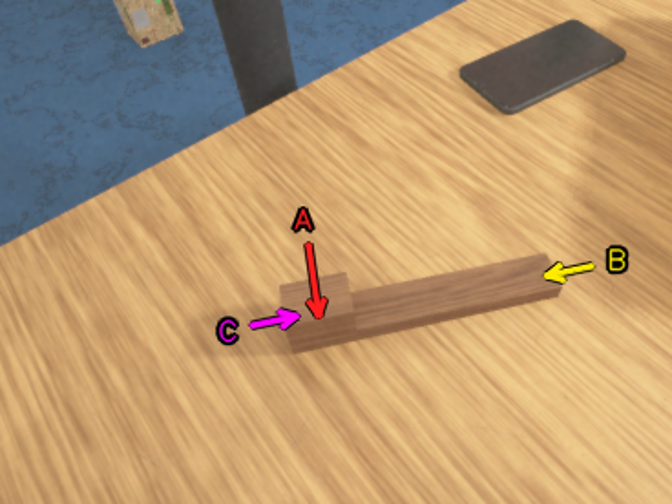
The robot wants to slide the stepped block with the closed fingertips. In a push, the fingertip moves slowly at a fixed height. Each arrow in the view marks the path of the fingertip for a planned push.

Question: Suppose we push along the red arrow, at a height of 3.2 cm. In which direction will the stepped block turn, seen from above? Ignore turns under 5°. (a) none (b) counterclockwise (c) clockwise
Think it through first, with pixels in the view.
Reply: The push goes from [308, 244] to [318, 315].
In the view, it goes mostly down.
The center of mass is at [394, 303]. Projected to the push's height, it's at [393, 286].
The push's line passes left of the center of mass.
Pushing down, left of the center of mass, turns it counterclockwise.
Answer: b
